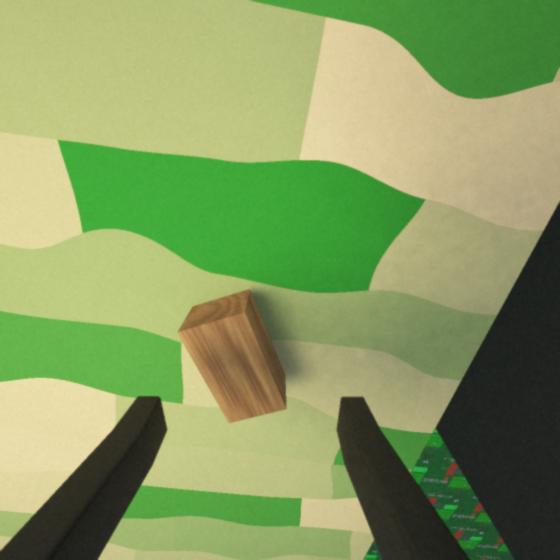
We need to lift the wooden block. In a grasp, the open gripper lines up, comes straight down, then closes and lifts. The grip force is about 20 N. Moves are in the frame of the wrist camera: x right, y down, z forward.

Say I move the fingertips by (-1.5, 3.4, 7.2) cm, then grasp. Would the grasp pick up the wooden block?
No

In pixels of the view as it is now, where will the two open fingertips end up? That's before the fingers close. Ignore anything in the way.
(187, 410) and (295, 410)
